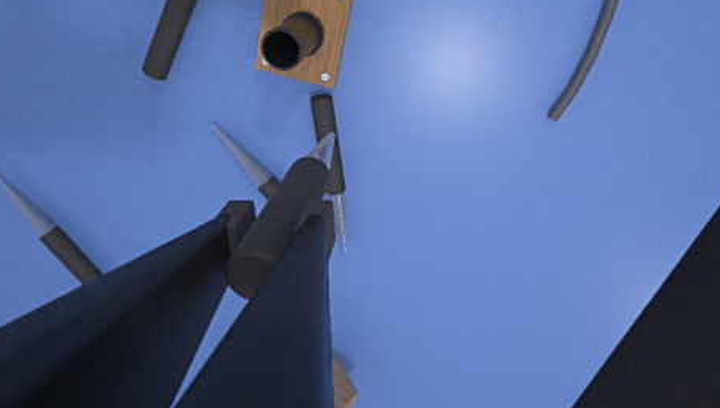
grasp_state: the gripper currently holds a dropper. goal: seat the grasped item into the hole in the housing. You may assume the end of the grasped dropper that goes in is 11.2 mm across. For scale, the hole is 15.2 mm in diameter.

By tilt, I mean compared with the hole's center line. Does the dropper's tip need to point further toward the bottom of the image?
No
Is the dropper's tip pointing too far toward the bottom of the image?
Yes
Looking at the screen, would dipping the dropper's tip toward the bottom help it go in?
No
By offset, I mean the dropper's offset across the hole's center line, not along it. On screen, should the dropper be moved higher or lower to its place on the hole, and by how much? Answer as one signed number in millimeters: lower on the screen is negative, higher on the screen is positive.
+27.6 mm
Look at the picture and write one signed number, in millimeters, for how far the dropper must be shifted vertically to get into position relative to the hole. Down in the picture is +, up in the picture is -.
-27.6 mm
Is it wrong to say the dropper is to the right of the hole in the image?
No
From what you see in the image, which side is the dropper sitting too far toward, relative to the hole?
The right
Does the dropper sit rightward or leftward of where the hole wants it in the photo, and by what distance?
Rightward, 23.5 mm
